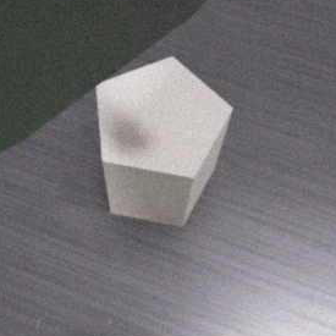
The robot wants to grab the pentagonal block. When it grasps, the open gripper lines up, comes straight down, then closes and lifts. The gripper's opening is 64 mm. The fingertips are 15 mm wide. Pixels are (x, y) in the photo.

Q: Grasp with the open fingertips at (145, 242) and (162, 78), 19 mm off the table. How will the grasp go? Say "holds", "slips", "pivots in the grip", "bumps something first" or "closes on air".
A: holds
